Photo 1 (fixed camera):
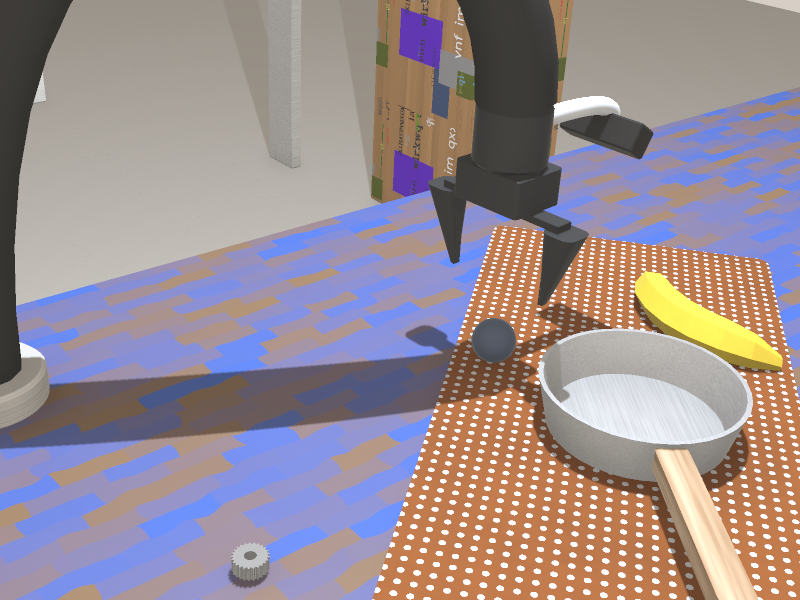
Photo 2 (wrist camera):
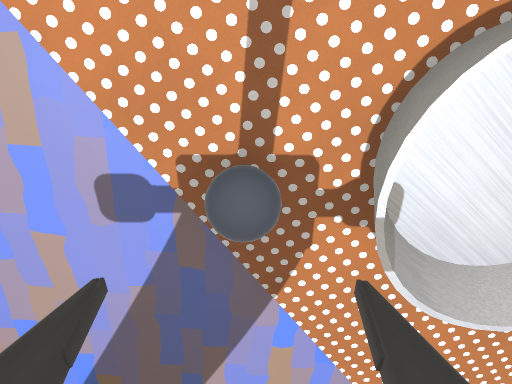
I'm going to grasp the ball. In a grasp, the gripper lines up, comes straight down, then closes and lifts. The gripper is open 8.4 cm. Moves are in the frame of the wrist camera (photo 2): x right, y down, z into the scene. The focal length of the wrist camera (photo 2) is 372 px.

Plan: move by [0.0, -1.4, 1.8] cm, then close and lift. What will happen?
The fingers miss it, and close on air.

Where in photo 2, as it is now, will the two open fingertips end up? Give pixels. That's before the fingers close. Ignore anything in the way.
[126, 236] and [343, 238]

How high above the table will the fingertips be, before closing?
4.4 cm
